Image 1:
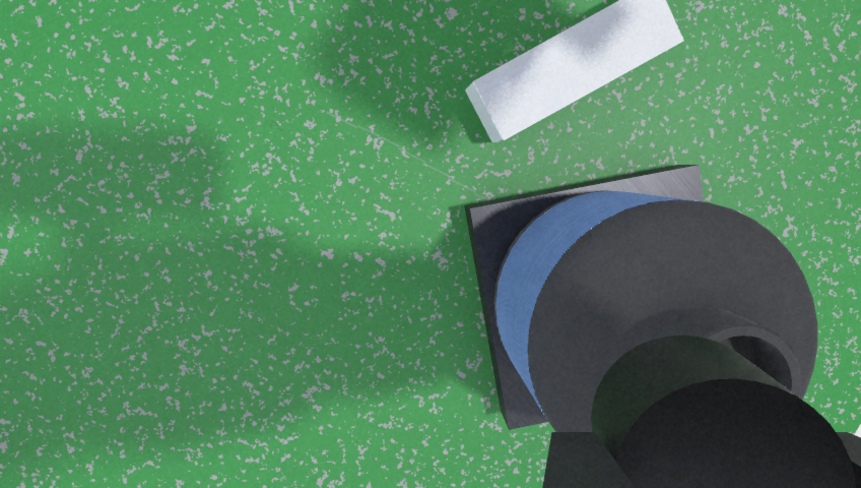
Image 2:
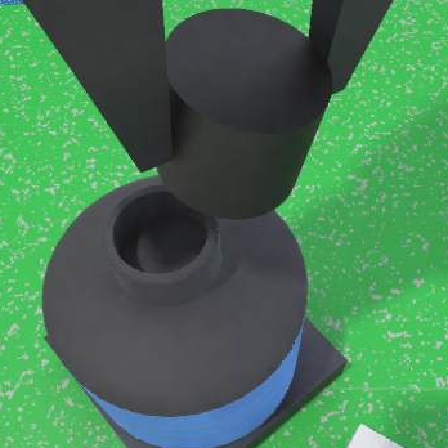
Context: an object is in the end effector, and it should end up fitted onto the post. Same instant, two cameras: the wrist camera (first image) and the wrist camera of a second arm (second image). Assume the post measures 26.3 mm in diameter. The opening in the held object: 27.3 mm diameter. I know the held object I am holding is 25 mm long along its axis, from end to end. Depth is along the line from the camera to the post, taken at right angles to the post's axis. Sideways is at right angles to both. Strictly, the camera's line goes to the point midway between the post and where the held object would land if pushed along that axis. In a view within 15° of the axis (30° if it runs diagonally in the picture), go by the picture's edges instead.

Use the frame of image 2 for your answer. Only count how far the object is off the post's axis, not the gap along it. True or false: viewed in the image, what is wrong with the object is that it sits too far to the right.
True
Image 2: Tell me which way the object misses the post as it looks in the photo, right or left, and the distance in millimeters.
Right, 17.0 millimeters
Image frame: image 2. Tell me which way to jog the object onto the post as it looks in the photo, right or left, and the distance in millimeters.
Left, 17.0 millimeters
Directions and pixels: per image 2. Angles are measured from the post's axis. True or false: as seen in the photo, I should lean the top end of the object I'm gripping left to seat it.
True
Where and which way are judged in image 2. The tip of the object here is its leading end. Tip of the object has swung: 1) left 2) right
1
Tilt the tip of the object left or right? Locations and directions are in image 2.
Right
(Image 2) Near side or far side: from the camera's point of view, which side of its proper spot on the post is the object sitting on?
Far side
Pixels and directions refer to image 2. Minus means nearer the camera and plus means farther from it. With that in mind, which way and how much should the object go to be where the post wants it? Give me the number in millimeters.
-6.4 mm
